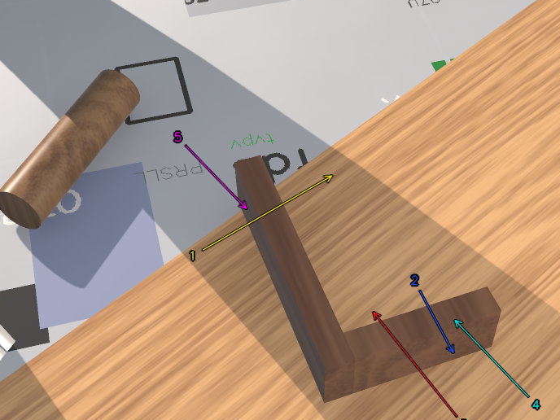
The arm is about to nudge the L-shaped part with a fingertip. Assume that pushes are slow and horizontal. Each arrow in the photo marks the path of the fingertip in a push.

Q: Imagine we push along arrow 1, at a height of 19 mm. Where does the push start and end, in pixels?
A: From (202, 250) to (331, 175)

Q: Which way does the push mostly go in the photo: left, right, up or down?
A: right

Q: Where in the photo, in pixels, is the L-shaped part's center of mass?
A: (335, 295)

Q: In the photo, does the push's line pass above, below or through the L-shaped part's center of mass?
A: Above it

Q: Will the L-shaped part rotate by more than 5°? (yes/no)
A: yes
